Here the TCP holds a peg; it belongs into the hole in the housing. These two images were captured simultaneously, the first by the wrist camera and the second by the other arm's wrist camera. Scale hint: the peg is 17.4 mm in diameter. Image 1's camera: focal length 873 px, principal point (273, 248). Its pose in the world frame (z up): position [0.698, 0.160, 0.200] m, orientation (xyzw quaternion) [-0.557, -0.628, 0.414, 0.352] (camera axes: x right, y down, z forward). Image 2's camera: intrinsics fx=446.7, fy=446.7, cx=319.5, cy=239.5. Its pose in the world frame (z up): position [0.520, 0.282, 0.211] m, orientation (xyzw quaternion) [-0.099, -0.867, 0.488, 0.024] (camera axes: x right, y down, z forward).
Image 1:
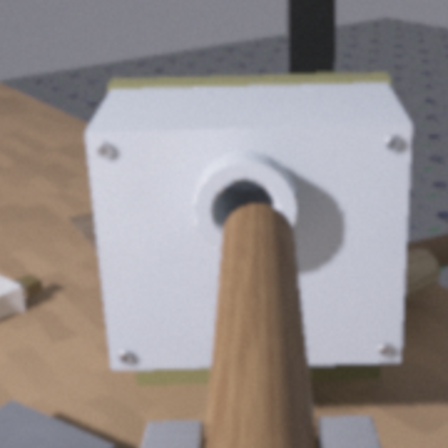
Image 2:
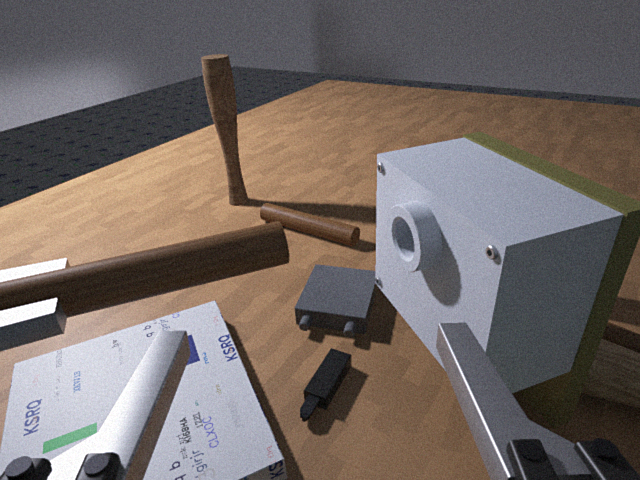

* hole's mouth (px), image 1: (245, 211)
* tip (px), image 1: (258, 238)
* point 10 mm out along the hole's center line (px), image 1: (244, 223)
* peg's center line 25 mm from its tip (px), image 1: (258, 284)
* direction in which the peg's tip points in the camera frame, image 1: [-0.02, -0.41, 0.91]
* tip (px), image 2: (283, 242)
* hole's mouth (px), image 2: (402, 239)
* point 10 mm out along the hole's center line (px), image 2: (382, 243)
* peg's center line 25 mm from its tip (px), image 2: (220, 256)
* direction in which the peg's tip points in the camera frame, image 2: [0.94, -0.22, 0.26]
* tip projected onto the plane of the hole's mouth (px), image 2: (408, 213)
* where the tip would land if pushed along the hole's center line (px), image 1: (257, 162)
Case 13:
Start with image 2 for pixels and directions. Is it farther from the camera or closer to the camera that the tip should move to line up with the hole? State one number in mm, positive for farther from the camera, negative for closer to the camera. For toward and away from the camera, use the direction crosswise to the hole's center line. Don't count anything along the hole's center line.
+11.9
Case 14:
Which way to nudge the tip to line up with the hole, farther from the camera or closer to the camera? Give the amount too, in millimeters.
11.9 mm farther
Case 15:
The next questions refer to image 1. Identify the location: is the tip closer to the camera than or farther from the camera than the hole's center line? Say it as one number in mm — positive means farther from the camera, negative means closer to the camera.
-15.6
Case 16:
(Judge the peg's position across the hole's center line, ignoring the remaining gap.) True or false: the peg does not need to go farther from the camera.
False
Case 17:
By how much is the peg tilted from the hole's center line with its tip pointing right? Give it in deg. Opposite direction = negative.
0
